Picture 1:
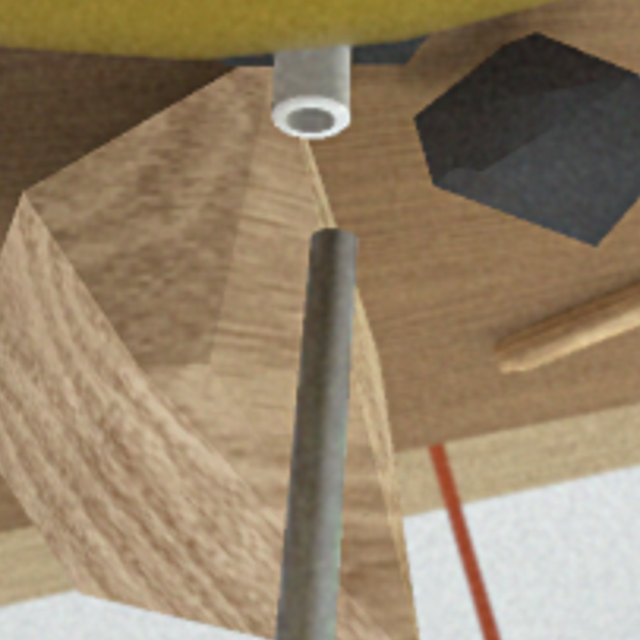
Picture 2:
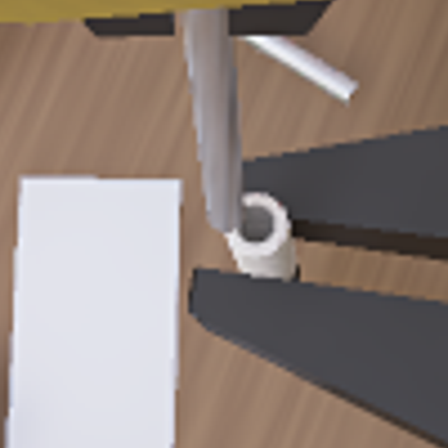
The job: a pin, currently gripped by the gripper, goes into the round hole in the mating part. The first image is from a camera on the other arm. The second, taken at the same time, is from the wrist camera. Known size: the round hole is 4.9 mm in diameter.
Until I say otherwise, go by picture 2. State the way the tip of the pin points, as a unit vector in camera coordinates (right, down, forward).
[0.06, 0.52, 0.85]

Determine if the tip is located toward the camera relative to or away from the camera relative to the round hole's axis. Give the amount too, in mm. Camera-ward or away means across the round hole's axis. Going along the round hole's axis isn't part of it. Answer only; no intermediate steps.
1.0 mm toward

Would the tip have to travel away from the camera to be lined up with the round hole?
yes

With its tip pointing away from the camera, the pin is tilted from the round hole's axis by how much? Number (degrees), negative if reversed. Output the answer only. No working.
-1.2

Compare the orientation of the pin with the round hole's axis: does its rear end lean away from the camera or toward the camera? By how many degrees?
1.2° away

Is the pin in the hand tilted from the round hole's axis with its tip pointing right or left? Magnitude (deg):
4.9° left

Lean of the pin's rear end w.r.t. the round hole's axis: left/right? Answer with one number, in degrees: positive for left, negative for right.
-4.9

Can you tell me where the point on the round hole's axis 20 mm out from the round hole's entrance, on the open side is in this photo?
(239, 174)

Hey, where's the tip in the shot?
(226, 214)

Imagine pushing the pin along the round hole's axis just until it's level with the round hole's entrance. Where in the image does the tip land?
(236, 239)

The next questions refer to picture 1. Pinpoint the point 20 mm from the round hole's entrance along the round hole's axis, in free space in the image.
(306, 331)

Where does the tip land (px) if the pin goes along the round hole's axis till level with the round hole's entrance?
(334, 130)

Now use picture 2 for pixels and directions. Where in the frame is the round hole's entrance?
(255, 224)

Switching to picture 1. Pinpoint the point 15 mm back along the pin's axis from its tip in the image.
(321, 412)

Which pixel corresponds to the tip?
(334, 239)

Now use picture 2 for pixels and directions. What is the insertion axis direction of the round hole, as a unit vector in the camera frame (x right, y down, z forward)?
[0.13, 0.48, 0.87]

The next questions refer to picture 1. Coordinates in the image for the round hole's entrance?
(310, 120)

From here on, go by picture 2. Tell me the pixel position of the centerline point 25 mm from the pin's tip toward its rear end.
(218, 132)
